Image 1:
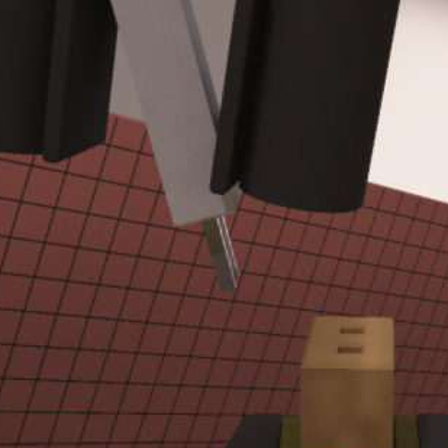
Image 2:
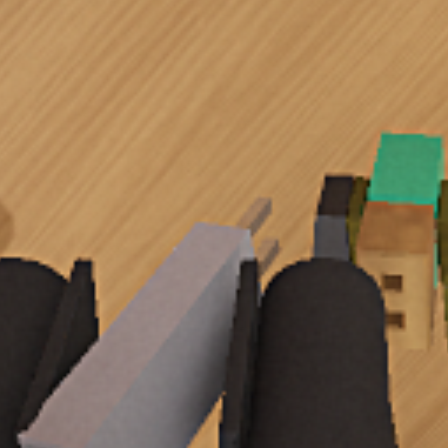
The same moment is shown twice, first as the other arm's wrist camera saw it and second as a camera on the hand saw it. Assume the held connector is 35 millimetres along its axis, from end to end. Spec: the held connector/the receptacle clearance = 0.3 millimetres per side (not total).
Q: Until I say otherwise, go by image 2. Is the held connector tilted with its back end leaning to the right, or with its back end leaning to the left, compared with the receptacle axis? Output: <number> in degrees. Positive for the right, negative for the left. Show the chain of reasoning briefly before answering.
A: Tip at (269, 223)
20 mm back along its center line: (169, 359)
If it were straight, that would be at (217, 370)
The difference has a component of 50.7 px to the left
At about 11.02 px/mm, that's 50.7 / 11.02 = 4.6 mm
Its back end leans asin(4.6 / 20) = 13° that way, so its tip points to the right
Final answer: -13

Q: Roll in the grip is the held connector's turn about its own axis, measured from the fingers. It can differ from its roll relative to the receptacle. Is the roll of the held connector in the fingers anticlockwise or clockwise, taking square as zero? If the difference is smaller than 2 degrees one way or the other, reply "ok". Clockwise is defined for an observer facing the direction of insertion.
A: Anticlockwise

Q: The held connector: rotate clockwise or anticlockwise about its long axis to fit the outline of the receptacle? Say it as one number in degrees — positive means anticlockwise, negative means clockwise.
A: -6

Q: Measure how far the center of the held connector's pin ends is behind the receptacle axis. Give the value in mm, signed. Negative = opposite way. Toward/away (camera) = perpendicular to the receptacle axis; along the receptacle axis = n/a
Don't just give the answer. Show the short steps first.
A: Image 2: tip at (269, 223), receptacle at (393, 303)
Image 1: tip at (230, 282), receptacle at (350, 338)
Let g be the gap along the axis, d the offset away from image 2's camera, and s the offset to the right in image 2
s ≈ -15.2 mm
In image 2 it looks -5.1 mm out along the axis: 0.68 g + 0.73 d + 0.07 s = -5.1
In image 1 it looks 5.7 mm out along the axis: 0.94 g - 0.33 d - 0.1 s = 5.7
Solving: g = 1.9 mm, d = -7.3 mm
Final answer: -7.3

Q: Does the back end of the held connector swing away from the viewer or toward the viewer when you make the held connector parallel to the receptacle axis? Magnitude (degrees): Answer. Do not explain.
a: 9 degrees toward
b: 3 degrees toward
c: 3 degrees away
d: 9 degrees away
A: b
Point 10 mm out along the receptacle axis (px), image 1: (350, 232)
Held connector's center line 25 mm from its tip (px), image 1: (164, 42)
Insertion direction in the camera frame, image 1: [0.00, 0.97, 0.23]
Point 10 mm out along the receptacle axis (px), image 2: (381, 374)
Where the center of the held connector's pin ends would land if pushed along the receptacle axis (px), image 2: (273, 212)
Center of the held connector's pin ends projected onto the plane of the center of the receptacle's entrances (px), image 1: (230, 299)

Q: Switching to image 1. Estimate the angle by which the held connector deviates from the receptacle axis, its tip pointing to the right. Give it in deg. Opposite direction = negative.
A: 13

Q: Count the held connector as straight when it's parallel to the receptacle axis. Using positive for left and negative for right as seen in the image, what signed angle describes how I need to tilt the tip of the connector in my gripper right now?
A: 13°
